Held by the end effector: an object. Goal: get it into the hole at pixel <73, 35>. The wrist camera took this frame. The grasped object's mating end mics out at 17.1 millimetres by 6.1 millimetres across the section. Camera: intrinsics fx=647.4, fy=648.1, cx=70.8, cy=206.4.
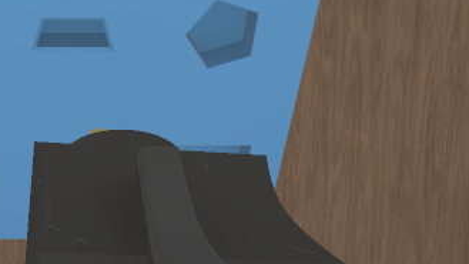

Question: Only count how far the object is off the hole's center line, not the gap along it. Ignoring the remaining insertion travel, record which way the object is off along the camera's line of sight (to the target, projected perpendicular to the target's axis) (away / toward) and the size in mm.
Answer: Away, 12.6 mm
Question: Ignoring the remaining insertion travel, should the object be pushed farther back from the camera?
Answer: No.
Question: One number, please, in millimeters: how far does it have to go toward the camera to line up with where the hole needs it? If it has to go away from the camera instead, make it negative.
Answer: +12.6 mm
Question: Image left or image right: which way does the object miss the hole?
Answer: Image right
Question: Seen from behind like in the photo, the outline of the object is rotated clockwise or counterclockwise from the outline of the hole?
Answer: clockwise
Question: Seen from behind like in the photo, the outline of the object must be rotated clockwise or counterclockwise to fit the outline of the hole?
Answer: counterclockwise
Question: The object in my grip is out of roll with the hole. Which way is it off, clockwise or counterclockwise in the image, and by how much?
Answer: Clockwise, by 6°.
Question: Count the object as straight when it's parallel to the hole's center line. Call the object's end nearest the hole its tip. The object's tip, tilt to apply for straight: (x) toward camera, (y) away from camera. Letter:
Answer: x
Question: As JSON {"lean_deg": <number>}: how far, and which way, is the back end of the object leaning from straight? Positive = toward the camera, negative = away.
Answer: {"lean_deg": 6}
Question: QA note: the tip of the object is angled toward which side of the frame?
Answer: Left
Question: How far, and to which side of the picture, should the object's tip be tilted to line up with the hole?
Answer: 4° to the right
